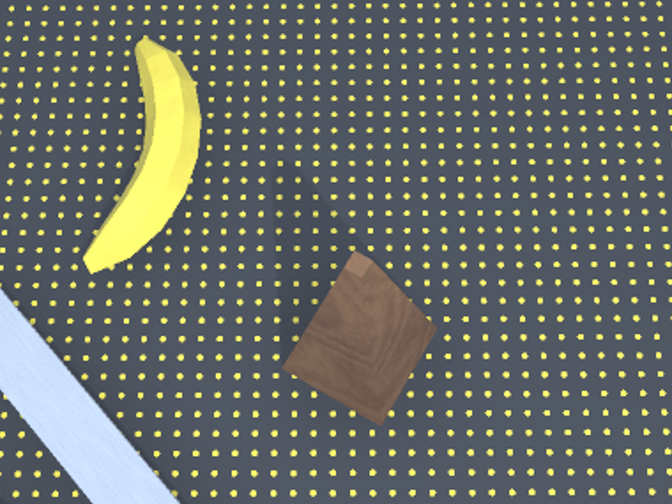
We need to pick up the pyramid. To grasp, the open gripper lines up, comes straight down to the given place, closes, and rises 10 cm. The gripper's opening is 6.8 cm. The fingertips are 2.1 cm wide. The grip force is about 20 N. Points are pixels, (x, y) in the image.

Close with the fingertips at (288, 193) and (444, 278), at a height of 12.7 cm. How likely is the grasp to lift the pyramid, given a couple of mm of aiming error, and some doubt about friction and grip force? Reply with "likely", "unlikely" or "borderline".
borderline
